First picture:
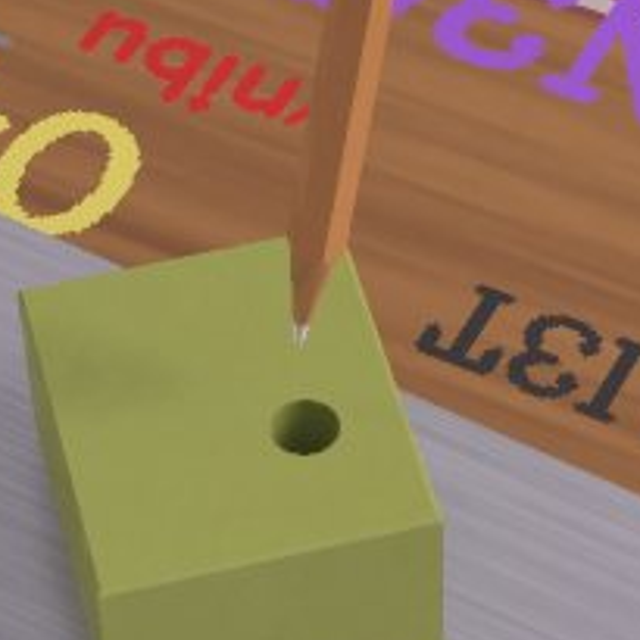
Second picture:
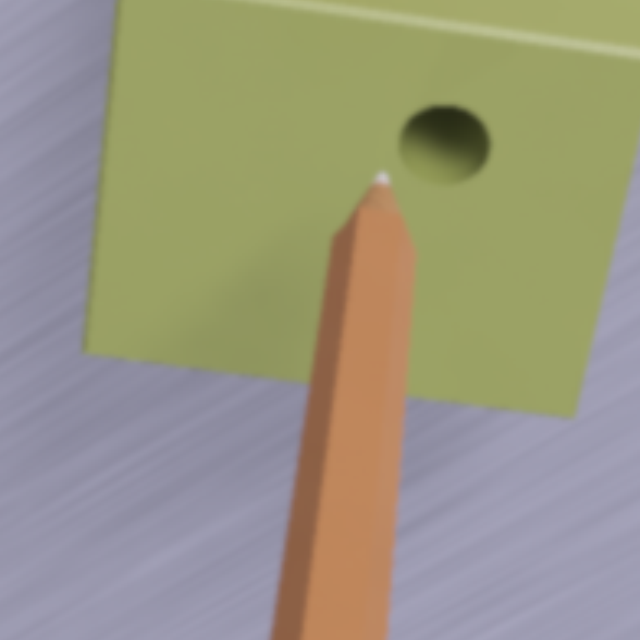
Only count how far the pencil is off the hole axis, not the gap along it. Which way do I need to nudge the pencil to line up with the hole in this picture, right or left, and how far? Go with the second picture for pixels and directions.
Right, 5.7 mm
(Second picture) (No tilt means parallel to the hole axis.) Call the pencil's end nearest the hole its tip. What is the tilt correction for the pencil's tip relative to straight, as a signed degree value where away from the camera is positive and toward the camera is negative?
-11°
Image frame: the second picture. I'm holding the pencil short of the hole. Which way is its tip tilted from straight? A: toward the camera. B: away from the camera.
B
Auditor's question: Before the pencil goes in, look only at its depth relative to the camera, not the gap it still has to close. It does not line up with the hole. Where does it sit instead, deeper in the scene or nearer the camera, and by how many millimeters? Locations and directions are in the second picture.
Nearer the camera, 1.6 mm
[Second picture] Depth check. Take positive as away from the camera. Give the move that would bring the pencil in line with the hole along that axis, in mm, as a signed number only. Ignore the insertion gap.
+1.6
